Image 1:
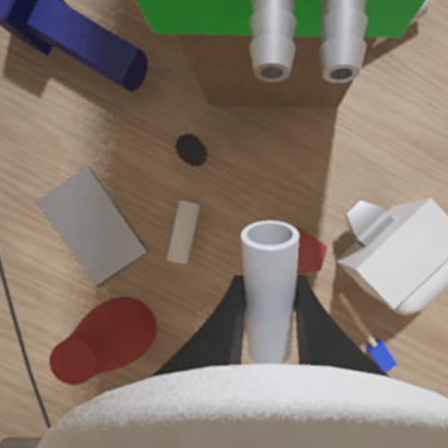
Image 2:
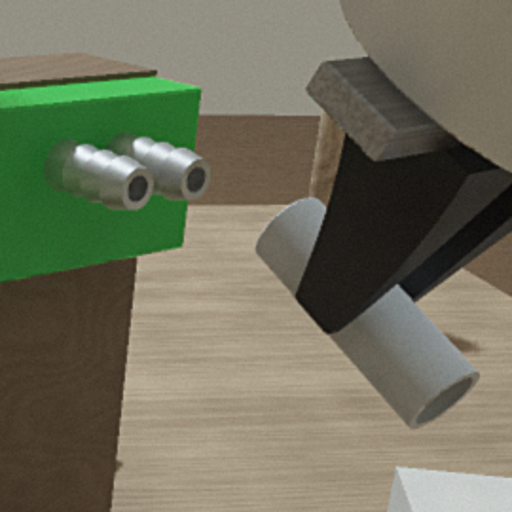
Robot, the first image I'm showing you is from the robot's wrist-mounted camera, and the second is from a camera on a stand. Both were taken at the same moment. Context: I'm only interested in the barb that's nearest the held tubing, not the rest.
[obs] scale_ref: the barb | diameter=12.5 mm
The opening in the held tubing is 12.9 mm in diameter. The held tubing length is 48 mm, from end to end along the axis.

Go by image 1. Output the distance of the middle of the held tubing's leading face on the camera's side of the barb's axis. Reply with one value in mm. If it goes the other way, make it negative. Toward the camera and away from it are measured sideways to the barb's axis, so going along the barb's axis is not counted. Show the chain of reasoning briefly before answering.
Image 1: leading end at [270, 233], barb at [271, 72]
Image 2: leading end at [287, 226], barb at [137, 188]
Let g be the gap along the axis, d the offset away from image 1's camera, and s the offset to the right in image 1
s ≈ 0.1 mm
In image 1 it looks 37.9 mm out along the axis: 0.89 g + 0.45 d = 37.9
In image 2 it looks -2.0 mm across the axis (down is positive): 0.95 d - 0.33 s = -2.0
Solving: g = 43.6 mm, d = -2.1 mm
Answer: 2.1

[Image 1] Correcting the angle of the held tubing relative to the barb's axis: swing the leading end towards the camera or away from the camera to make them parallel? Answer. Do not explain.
Away
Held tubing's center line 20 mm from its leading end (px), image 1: [270, 289]
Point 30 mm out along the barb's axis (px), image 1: [270, 185]
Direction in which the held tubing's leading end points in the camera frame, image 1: [0.00, -0.83, -0.55]
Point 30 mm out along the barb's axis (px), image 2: [236, 220]
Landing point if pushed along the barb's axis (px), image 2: [138, 179]
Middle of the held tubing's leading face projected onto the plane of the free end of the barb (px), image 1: [272, 68]
